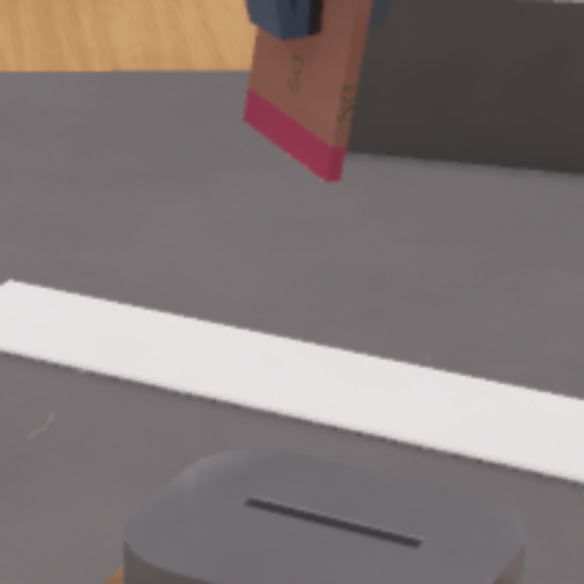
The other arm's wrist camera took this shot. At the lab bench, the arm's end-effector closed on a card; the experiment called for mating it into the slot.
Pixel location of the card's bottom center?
[290, 151]
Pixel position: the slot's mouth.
[331, 521]
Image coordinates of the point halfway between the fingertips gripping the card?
[316, 23]
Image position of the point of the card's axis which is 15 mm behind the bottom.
[307, 43]
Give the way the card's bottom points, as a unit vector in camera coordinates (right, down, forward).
[-0.04, 0.86, 0.52]
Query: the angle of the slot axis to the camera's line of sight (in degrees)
61.8°
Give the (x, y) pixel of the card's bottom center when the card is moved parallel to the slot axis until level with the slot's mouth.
[274, 413]
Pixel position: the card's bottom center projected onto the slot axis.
[352, 241]
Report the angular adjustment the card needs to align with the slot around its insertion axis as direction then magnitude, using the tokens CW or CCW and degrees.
CCW 37.4
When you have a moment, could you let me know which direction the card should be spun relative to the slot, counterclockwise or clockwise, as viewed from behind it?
Counterclockwise
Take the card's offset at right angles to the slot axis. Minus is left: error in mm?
-9 mm
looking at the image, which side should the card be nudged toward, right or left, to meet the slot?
right
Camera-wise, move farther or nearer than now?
Nearer
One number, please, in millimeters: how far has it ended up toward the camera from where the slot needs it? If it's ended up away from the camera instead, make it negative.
-32 mm
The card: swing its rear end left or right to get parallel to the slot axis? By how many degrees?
left, 5.5°
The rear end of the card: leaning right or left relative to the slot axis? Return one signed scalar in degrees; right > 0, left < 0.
+5.5
